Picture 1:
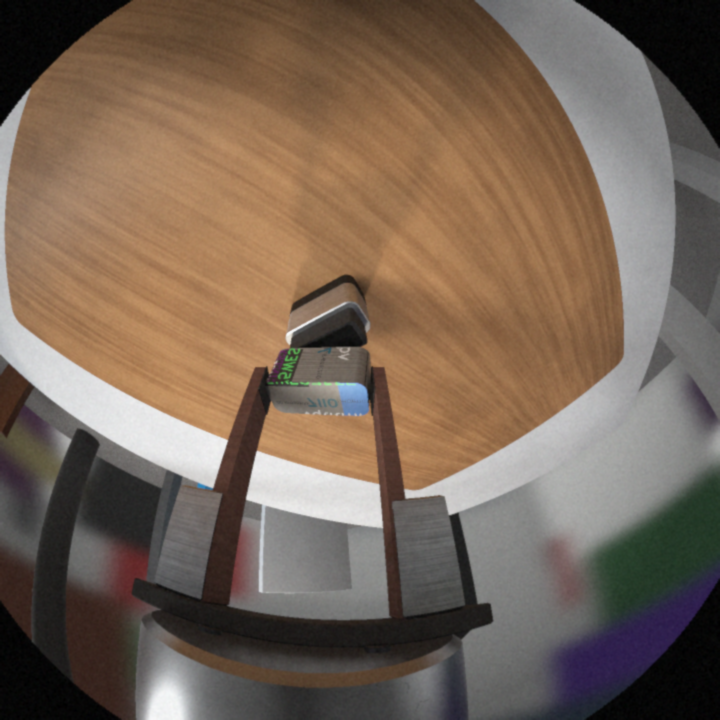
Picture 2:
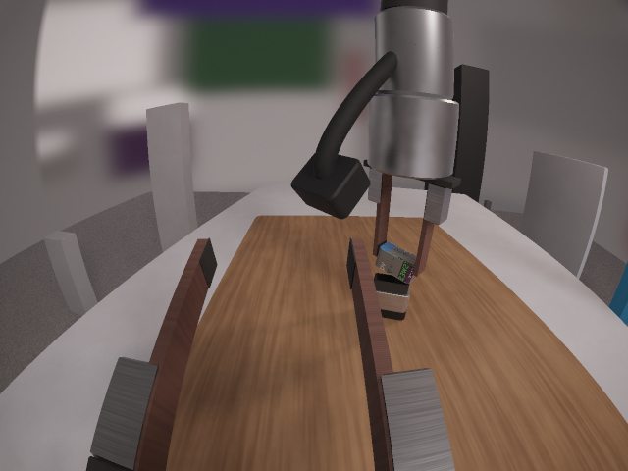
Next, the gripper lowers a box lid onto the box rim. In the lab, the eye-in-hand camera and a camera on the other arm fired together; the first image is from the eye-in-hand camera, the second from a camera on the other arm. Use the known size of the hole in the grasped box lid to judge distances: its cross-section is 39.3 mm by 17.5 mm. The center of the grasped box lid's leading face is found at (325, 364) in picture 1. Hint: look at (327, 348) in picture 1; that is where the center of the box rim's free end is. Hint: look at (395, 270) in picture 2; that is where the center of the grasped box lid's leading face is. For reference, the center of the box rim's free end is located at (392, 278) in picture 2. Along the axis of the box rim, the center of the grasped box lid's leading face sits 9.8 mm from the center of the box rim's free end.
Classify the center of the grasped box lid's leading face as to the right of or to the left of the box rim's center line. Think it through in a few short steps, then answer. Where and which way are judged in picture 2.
Leading end at (395, 270), box rim at (392, 278)
Gap along the axis ≈ 9.8 mm
Pushed straight on, it lands at (393, 278)
Its miss has a component of 1.8 px right
Scale that way ≈ 0.94 px/mm
Offset = 1.8 / 0.94 = 1.9 mm
So: Right
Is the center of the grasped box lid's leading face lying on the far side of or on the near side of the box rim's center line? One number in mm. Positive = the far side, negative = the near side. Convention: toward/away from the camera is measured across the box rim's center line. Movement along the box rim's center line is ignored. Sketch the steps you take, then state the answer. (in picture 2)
Picture 2: leading end at (395, 270), box rim at (392, 278)
Picture 1: leading end at (325, 364), box rim at (327, 348)
Let g be the gap along the axis, d the offset away from picture 2's camera, and s the offset to the right in picture 2
s ≈ 1.9 mm
In picture 2 it looks 9.0 mm out along the axis: 0.87 g + 0.49 d = 9.0
In picture 1 it looks -1.1 mm across the axis (right is positive): 0.53 d - 0.85 s = -1.1
Solving: g = 9.8 mm, d = 1.0 mm
So: 1.0
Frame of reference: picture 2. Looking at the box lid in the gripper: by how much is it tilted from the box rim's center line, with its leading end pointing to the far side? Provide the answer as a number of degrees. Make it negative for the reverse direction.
5
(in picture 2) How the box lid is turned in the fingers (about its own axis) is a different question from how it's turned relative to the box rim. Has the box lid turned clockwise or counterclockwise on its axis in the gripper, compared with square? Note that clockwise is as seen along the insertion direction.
Counterclockwise
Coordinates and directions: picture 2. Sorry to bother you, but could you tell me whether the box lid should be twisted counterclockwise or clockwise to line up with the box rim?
Counterclockwise
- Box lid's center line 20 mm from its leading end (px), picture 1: (316, 397)
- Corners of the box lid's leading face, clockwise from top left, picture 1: (276, 348), (369, 346), (372, 380), (288, 379)
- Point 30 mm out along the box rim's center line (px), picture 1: (327, 395)
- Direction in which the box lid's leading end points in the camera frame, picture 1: [0.11, -0.69, 0.72]
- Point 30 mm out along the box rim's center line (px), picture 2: (396, 253)
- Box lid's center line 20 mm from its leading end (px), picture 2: (400, 254)
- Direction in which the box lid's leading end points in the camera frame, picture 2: [-0.13, 0.86, 0.49]
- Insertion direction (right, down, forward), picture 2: [-0.02, 0.93, 0.37]
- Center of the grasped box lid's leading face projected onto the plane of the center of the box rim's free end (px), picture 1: (325, 350)
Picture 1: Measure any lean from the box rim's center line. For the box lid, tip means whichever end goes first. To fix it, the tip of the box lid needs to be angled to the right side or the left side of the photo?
It needs to be angled to the left side.
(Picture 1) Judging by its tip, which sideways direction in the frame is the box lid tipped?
Right
